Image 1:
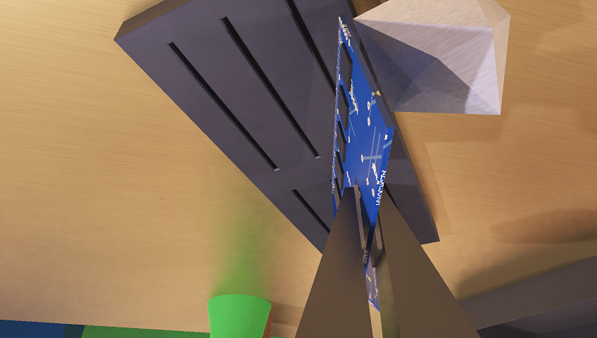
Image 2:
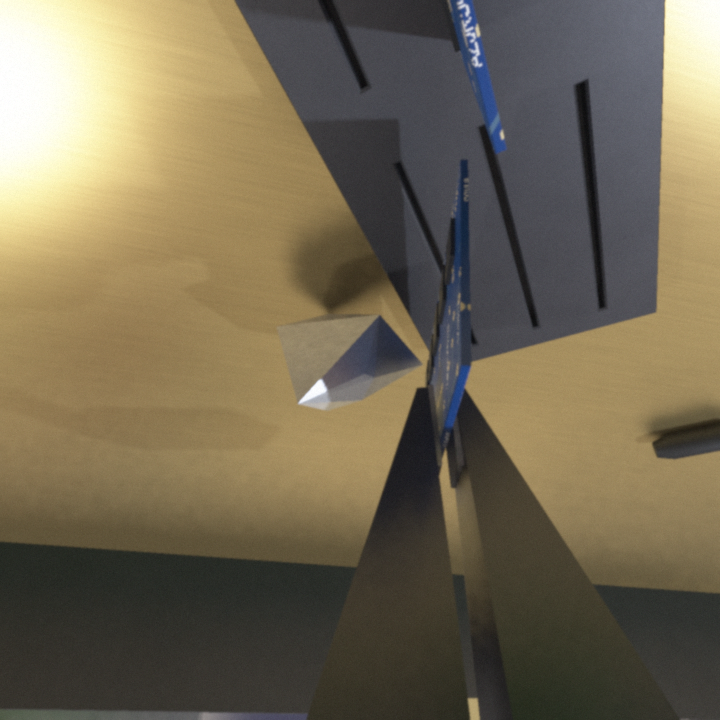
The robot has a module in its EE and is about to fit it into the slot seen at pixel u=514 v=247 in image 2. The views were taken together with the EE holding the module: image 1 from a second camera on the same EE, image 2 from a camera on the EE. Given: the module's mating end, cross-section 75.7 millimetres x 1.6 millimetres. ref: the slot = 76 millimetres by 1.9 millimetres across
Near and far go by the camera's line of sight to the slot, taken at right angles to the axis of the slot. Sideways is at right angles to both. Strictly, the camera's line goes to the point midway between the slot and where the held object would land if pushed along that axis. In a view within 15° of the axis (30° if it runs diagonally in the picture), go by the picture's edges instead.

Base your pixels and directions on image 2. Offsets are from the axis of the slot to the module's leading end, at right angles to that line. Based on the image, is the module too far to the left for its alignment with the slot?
Yes
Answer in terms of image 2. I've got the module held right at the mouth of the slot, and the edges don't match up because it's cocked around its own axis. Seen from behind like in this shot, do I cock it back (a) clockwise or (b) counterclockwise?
b
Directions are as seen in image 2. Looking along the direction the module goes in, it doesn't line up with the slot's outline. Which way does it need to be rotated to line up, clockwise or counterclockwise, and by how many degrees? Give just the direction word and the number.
counterclockwise 24
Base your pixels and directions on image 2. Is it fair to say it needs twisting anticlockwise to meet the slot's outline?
Yes
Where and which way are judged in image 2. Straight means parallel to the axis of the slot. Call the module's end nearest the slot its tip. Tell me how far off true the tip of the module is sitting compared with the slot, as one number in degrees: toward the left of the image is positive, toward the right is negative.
-8°
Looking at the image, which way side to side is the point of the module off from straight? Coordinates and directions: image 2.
Right
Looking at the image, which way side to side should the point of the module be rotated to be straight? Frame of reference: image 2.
Left
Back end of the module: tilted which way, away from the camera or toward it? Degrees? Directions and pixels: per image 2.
Away from the camera, 4°
